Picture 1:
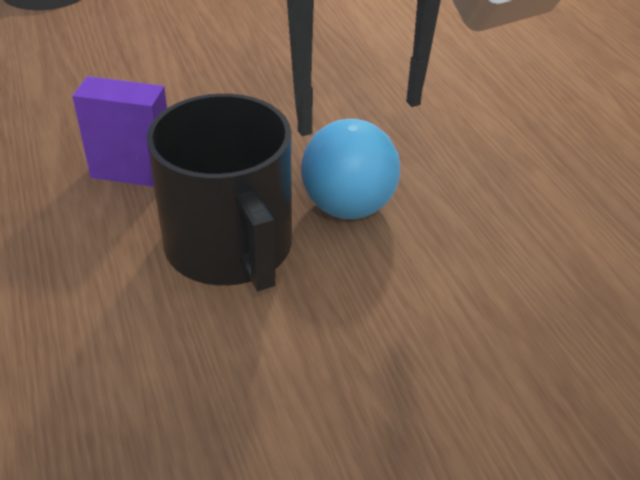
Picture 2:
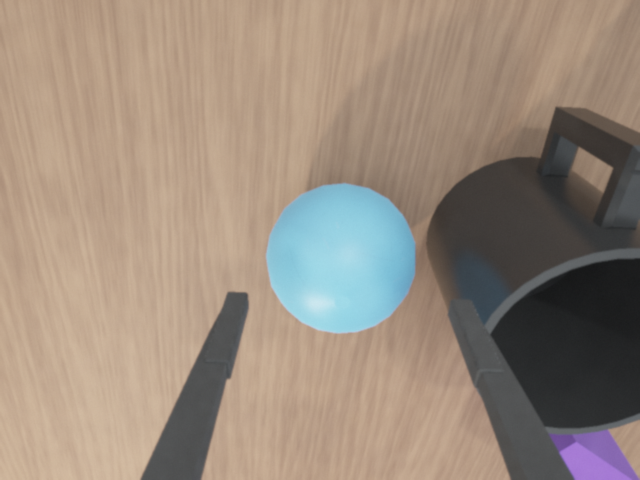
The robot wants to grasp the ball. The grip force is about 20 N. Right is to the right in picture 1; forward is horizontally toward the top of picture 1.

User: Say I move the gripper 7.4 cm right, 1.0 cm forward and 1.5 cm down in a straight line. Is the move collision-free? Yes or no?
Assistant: Yes
